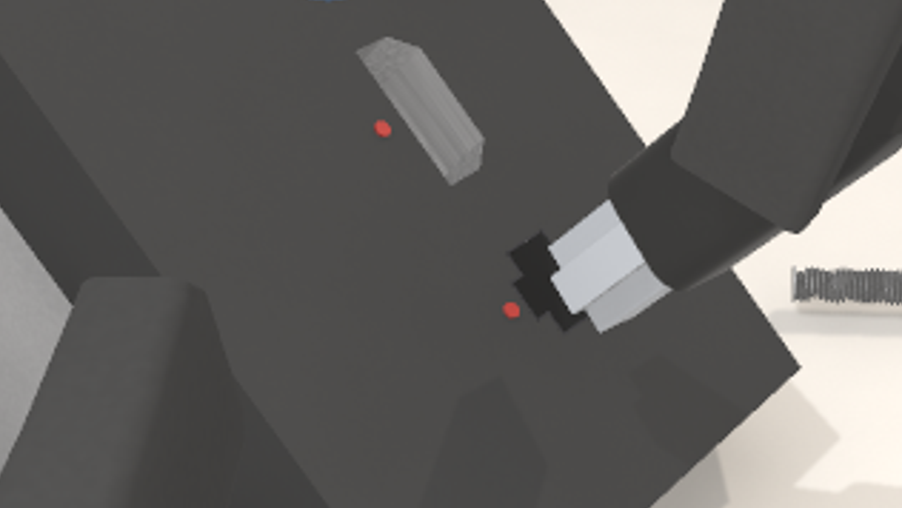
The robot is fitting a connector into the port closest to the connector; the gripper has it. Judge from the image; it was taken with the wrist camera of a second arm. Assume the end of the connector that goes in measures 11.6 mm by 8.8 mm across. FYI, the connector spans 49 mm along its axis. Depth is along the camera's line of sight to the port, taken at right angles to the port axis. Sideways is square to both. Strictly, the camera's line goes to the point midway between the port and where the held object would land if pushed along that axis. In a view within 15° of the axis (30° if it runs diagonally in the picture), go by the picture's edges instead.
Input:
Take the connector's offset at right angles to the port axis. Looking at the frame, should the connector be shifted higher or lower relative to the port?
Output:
Higher

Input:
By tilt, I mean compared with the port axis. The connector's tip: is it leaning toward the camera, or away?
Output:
toward

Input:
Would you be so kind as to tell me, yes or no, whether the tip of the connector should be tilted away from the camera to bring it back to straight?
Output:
Yes

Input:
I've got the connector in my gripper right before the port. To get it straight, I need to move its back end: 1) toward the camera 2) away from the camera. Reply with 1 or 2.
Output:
1

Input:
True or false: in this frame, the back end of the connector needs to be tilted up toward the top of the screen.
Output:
False

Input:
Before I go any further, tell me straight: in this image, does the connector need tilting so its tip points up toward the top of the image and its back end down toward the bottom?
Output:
Yes

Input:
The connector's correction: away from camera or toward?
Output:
Away from the camera.

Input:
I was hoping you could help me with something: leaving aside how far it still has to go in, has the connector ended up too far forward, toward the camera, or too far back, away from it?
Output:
forward

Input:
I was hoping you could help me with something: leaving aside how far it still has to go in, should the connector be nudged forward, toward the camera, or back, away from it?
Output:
back

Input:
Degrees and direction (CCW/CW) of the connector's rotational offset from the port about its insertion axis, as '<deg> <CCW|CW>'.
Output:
8 CW
